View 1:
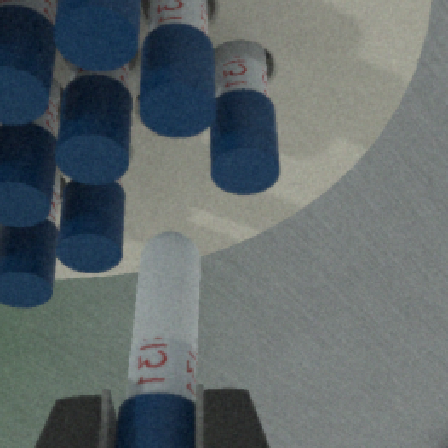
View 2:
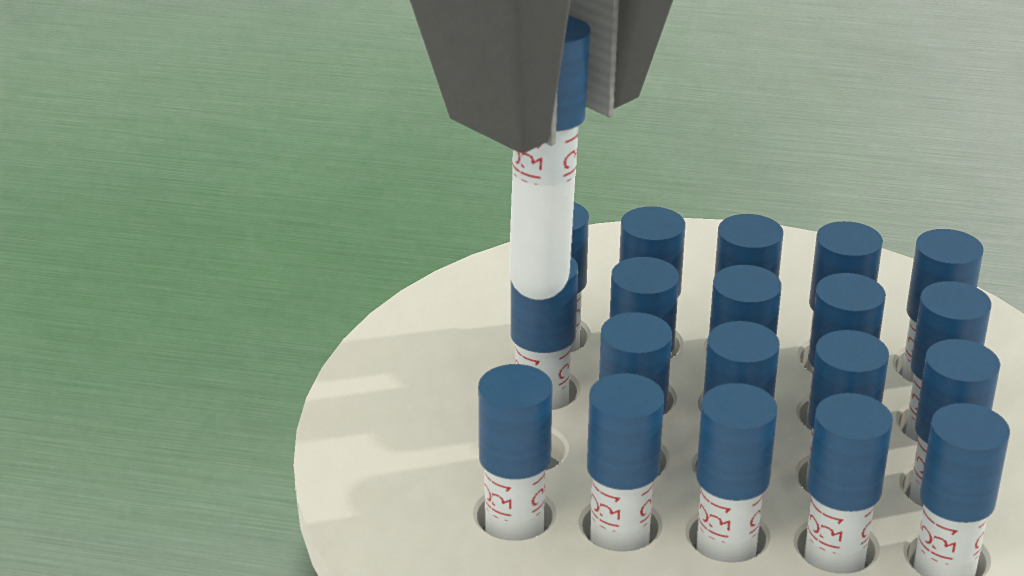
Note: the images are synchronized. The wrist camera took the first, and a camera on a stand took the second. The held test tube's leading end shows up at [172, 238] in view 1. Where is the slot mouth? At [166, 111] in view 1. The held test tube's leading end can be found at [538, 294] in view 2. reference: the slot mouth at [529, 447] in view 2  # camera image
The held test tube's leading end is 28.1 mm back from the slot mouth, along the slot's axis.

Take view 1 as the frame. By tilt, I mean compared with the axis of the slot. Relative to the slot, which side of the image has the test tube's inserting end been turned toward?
Right
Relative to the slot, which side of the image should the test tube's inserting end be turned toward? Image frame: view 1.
Left
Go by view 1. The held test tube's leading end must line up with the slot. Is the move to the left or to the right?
Left
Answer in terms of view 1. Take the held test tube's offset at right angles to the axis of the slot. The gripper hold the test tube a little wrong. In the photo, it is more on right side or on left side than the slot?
Right side
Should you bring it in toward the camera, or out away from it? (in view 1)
Out away from it
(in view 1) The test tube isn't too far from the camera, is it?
No, it isn't.
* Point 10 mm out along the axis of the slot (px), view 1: [165, 156]
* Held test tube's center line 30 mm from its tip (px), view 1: [157, 439]
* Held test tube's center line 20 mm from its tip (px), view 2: [544, 161]
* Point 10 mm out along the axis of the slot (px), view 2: [529, 391]
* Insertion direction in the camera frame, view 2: [0.00, 0.84, 0.55]
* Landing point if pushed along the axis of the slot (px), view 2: [535, 459]
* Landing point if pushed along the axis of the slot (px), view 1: [173, 99]
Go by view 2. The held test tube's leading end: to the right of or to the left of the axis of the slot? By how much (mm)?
Right, 1.0 mm
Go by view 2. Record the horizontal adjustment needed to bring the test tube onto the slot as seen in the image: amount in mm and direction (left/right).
1.0 mm left
